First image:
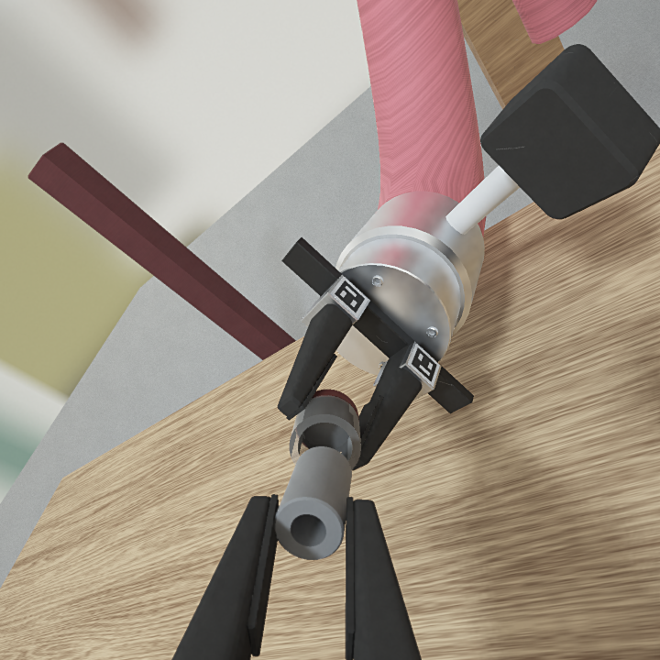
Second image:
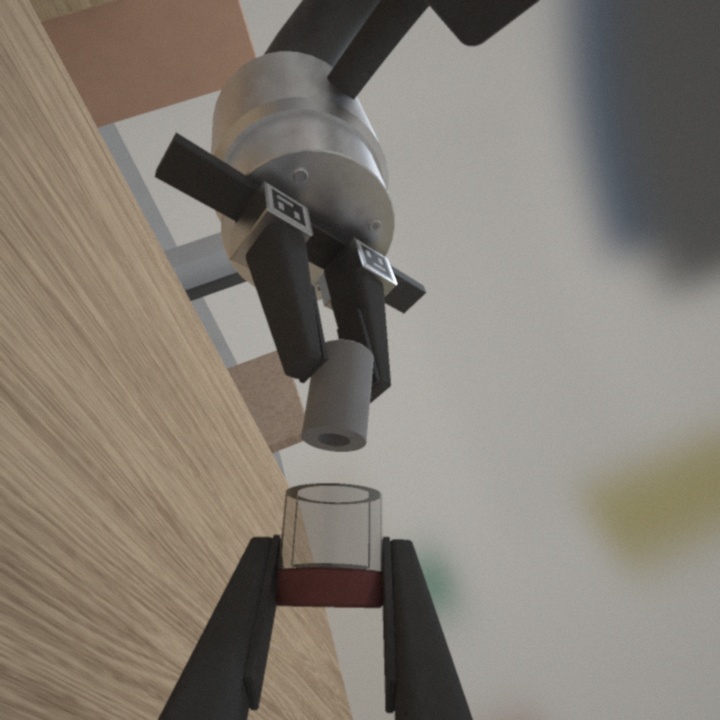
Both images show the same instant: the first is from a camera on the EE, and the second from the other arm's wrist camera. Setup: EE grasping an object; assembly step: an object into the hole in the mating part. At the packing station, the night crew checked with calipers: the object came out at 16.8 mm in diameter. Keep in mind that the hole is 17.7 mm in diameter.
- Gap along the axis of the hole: 14 mm
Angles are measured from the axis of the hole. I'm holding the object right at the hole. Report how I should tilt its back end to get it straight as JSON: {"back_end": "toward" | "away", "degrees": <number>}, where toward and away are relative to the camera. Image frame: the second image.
{"back_end": "toward", "degrees": 3}
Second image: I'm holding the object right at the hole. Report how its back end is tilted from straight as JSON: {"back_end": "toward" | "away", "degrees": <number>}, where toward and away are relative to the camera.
{"back_end": "away", "degrees": 3}
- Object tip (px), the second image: (333, 440)
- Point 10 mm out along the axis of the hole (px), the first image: (323, 463)
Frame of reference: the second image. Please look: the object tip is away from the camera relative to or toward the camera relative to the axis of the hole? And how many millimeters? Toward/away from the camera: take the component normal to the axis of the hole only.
Away, 1 mm
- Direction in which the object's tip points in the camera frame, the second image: [-0.09, 0.85, -0.52]
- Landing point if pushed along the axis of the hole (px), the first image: (325, 450)
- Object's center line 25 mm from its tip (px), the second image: (343, 357)
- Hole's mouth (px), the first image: (325, 447)
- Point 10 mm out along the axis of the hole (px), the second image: (335, 454)
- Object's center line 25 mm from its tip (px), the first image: (308, 528)
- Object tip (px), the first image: (323, 473)
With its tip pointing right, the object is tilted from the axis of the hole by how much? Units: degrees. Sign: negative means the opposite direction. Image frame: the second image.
-4
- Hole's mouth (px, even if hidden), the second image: (333, 494)
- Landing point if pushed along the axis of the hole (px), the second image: (331, 495)
